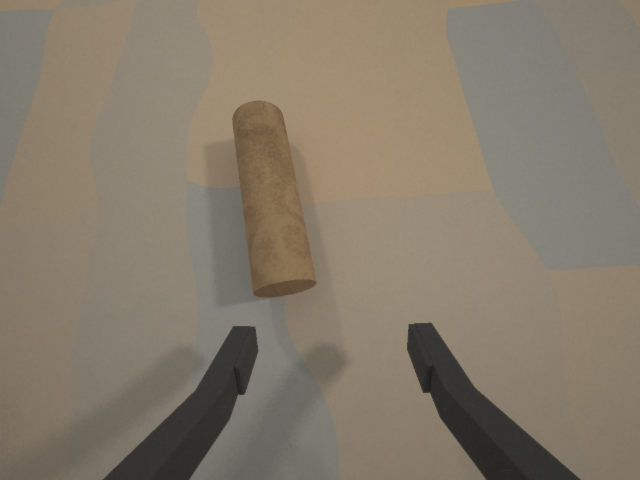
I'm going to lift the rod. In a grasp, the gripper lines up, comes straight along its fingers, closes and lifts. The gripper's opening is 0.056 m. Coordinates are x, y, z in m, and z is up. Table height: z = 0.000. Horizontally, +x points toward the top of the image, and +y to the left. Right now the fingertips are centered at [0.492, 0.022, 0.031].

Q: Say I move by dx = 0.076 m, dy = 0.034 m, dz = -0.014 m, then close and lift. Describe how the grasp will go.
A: It's held firmly, and lifts cleanly.

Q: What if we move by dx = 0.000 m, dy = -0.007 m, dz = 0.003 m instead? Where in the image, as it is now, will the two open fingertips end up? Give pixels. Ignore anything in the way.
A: [274, 338] and [429, 335]

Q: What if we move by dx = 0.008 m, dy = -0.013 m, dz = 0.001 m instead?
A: [292, 316] and [441, 313]

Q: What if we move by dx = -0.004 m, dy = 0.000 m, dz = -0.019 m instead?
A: [266, 349] and [397, 347]
